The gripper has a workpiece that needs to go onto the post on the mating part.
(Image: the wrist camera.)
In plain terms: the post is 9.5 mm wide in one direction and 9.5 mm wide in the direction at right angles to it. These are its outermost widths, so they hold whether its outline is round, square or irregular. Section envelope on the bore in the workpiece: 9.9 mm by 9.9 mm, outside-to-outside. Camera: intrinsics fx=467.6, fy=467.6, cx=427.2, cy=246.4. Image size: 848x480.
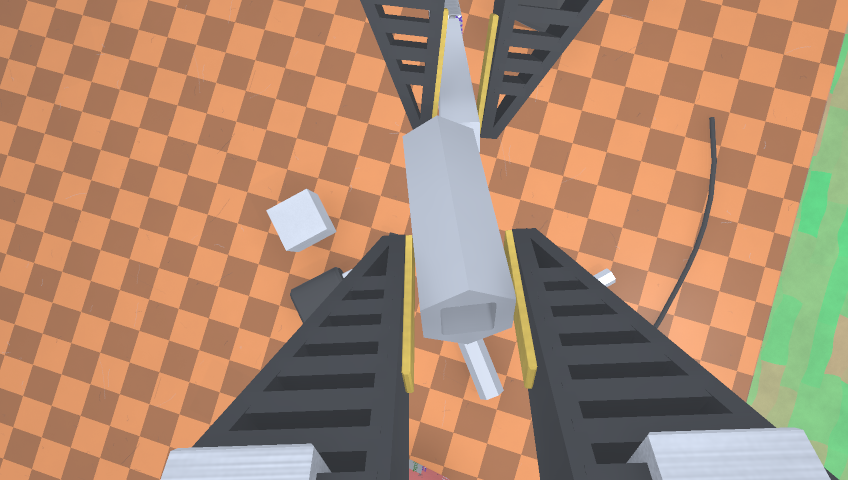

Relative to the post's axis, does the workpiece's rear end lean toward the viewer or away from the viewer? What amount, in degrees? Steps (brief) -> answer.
Leading end at [438, 147]
30 mm back along its center line: [454, 241]
If it were straight, that would be at [443, 226]
The difference has a component of 17.5 px away from the viewer
At about 3.73 px/mm, that's 17.5 / 3.73 = 4.7 mm
Its rear end leans asin(4.7 / 30) = 9° that way, so its leading end points toward the viewer
Answer: away, 9 degrees
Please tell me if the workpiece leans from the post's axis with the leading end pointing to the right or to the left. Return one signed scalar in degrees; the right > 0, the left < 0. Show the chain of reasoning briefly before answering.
Leading end at [438, 147]
30 mm back along its center line: [454, 241]
If it were straight, that would be at [443, 226]
The difference has a component of 9.5 px to the right
At about 4.96 px/mm, that's 9.5 / 4.96 = 1.9 mm
Its rear end leans asin(1.9 / 30) = 4° that way, so its leading end points to the left
Answer: -4
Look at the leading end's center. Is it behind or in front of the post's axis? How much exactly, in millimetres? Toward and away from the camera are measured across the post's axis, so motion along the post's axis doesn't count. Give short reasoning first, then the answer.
Leading end at [438, 147], post at [460, 140]
Gap along the axis ≈ 1.6 mm
Pushed straight on, it lands at [438, 144]
Its miss has a component of 1.7 px away from the viewer
Scale that way ≈ 3.58 px/mm
Offset = 1.7 / 3.58 = 0.5 mm
Answer: behind, 0.5 mm
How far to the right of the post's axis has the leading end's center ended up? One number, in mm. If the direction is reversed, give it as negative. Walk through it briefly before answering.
Leading end at [438, 147], post at [460, 140]
Gap along the axis ≈ 1.6 mm
Pushed straight on, it lands at [438, 144]
Its miss has a component of 22.7 px to the left
Scale that way ≈ 4.05 px/mm
Offset = 22.7 / 4.05 = 5.6 mm
Answer: -5.6
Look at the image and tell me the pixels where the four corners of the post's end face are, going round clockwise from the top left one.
[440, 124], [480, 121], [479, 155], [442, 158]
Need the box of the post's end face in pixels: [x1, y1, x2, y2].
[440, 121, 480, 158]
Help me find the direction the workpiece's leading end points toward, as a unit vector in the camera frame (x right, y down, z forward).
[-0.10, -0.77, 0.63]
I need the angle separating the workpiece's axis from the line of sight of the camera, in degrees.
40 degrees
